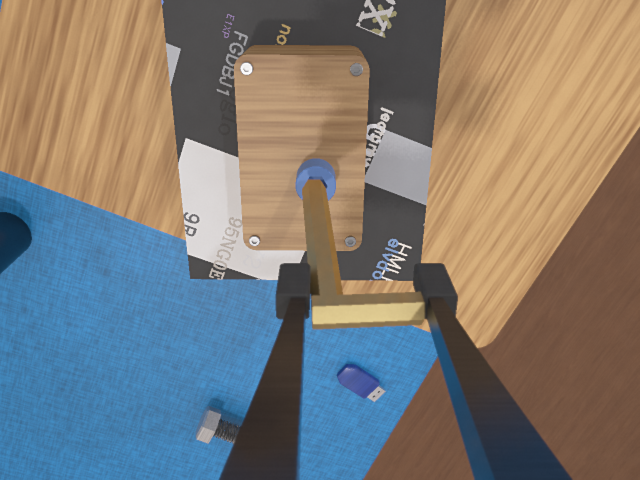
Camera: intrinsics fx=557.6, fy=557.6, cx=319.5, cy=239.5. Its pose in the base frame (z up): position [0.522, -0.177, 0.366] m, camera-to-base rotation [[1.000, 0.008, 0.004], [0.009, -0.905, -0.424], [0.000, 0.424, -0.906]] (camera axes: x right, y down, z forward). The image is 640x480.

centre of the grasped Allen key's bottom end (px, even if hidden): (313, 188)
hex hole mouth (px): (315, 186)
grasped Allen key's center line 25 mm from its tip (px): (317, 219)
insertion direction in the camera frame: [0.00, -0.42, 0.91]
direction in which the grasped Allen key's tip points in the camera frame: [-0.07, -0.54, 0.84]
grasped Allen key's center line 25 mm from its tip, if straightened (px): (313, 211)
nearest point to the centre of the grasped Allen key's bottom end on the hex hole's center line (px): (315, 195)
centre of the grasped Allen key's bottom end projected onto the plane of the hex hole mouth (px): (314, 179)

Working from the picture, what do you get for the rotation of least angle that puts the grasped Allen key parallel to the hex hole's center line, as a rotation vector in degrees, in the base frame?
[-8, -4, 0]

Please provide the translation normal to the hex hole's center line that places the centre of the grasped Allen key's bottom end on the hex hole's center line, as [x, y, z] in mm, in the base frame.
[0.7, -3.1, 0.0]

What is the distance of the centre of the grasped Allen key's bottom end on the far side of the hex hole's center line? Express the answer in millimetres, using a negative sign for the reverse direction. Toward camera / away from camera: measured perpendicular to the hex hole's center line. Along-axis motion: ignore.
-3.1

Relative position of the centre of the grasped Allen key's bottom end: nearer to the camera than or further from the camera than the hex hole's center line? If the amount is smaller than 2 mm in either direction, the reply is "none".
nearer

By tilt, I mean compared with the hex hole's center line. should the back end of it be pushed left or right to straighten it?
left

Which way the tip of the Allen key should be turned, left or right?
It should be turned to the right.

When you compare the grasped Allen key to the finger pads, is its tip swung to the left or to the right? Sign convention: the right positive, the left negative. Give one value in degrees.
-4

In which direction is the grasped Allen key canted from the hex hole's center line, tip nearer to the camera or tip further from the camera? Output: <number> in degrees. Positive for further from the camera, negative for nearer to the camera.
-8

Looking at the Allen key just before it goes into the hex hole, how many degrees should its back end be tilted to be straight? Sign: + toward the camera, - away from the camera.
+8°

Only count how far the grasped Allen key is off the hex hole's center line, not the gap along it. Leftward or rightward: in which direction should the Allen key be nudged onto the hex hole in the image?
Rightward

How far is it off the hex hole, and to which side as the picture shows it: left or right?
0.8 mm to the left

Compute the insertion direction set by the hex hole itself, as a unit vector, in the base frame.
[0.00, 0.00, -1.00]
